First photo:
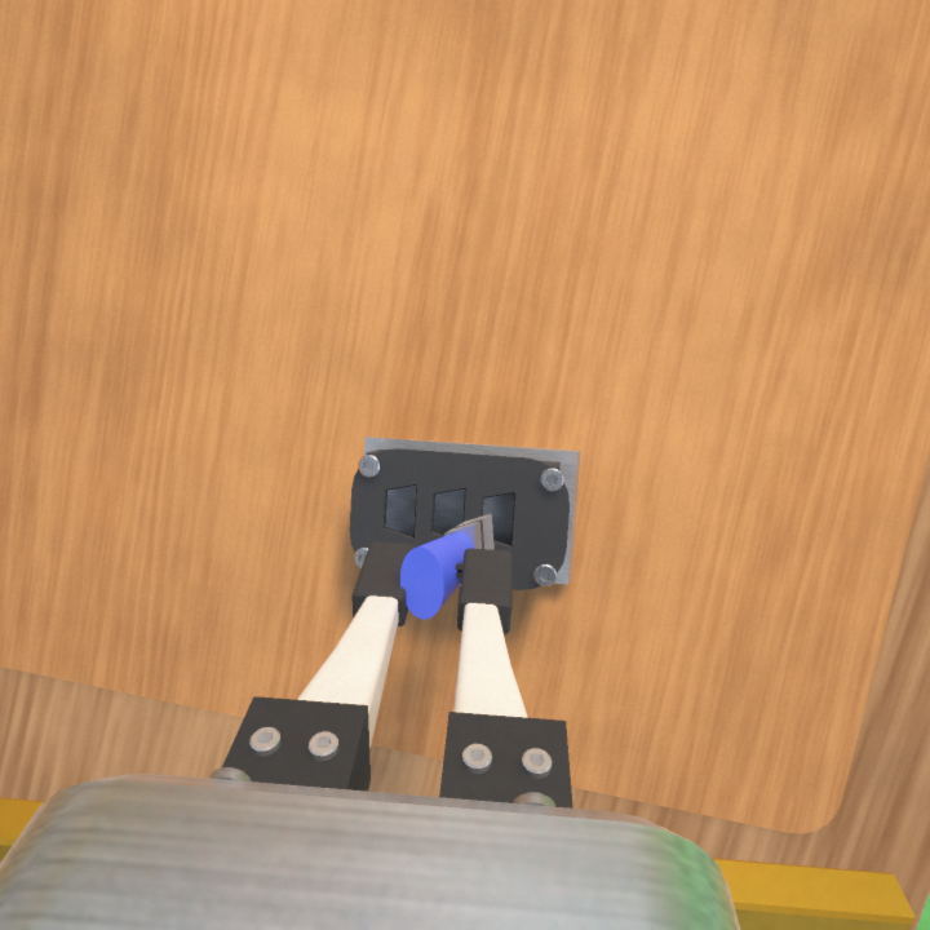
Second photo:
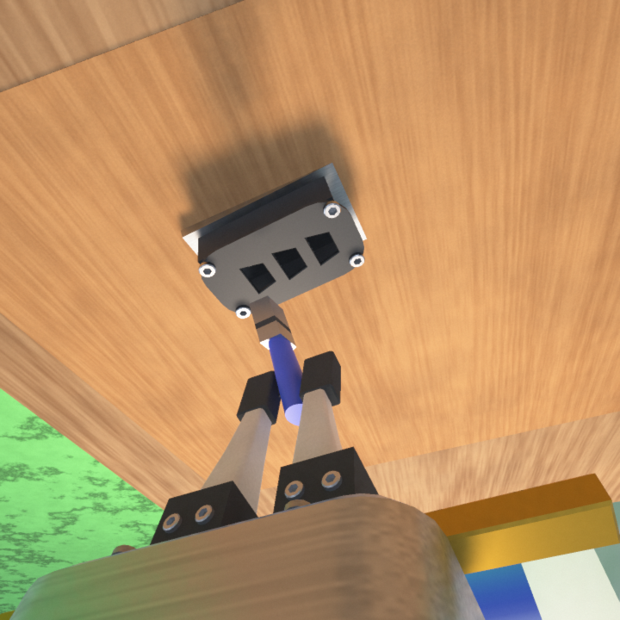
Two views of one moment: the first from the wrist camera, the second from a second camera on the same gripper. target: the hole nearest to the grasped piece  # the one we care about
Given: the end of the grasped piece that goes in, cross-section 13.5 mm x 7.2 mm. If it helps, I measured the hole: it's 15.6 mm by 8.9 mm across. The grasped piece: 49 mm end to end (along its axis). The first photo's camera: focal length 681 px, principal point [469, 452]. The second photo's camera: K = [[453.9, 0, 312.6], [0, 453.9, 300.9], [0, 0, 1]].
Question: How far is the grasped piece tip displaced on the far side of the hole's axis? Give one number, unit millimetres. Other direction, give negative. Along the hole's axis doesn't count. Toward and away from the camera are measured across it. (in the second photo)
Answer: -2.8

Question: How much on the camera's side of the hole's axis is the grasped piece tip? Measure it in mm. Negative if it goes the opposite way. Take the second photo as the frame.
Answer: 2.8

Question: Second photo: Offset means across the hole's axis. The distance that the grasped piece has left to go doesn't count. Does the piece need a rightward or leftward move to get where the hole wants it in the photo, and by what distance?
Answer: Leftward, 1.4 mm

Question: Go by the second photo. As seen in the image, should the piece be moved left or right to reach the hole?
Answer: Left

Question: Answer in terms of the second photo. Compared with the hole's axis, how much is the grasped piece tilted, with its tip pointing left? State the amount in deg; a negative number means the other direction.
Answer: 6

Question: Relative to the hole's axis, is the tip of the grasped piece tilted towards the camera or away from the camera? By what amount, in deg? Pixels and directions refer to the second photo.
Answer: away, 1°

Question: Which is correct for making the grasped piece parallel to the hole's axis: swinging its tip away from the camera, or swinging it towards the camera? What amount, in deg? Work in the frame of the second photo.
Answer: towards, 1°

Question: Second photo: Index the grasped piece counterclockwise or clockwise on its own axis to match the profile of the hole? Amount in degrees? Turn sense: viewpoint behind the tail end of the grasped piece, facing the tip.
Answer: clockwise, 8°

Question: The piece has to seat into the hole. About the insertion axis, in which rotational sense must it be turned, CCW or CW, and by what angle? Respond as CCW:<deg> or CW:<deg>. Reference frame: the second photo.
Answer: CW:8

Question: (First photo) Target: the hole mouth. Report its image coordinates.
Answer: [497, 518]

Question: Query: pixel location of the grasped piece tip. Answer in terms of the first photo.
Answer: [480, 539]

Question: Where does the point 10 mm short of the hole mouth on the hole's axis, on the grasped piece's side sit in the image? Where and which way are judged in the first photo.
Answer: [493, 524]

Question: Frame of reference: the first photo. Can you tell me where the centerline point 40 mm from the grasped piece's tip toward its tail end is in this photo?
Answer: [435, 573]

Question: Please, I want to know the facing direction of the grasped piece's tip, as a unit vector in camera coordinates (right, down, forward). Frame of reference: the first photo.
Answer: [0.25, -0.05, 0.97]

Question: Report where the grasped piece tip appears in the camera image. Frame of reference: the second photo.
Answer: [267, 307]

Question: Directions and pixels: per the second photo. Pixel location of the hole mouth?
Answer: [259, 277]

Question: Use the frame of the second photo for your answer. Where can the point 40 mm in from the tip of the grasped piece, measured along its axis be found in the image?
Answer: [295, 392]

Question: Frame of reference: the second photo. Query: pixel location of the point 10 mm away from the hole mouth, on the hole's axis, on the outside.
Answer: [261, 293]

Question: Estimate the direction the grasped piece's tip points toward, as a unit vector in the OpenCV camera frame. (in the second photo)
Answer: [-0.28, -0.65, 0.71]

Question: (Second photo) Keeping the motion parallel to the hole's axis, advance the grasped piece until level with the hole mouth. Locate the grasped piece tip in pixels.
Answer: [262, 271]

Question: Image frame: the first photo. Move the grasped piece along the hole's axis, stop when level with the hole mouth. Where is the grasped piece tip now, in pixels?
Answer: [488, 524]
